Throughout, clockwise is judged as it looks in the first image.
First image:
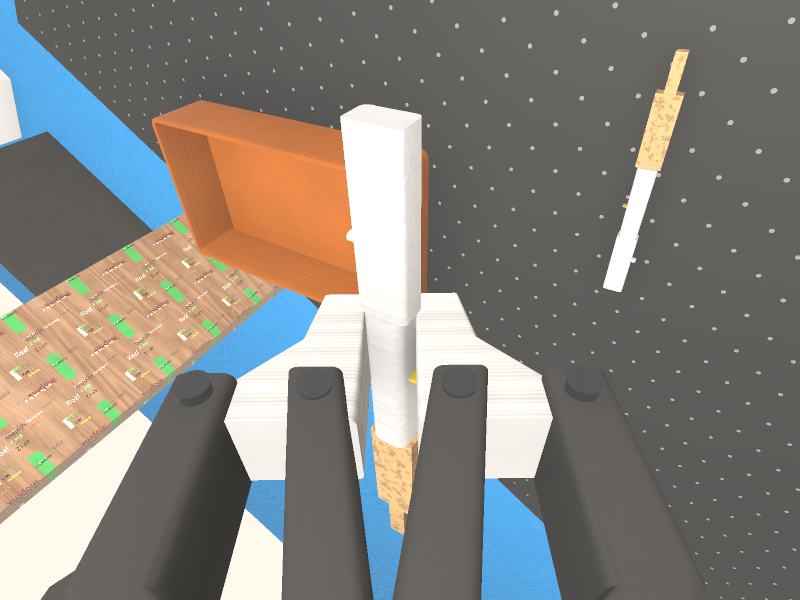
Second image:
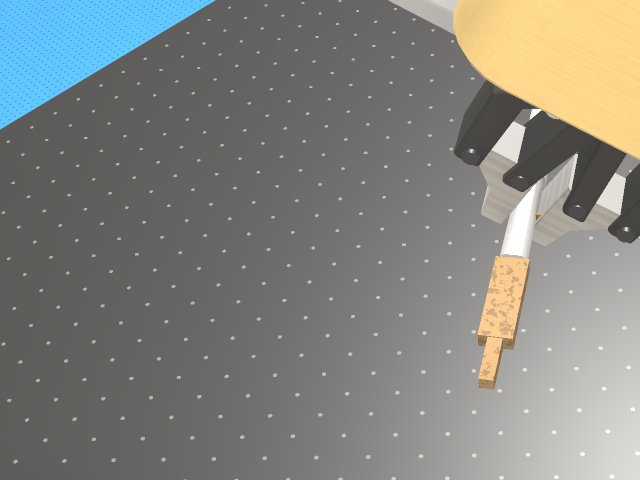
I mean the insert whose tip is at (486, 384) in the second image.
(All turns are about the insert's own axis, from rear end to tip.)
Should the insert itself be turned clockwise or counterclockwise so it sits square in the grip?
counterclockwise
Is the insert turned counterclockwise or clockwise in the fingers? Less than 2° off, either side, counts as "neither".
clockwise
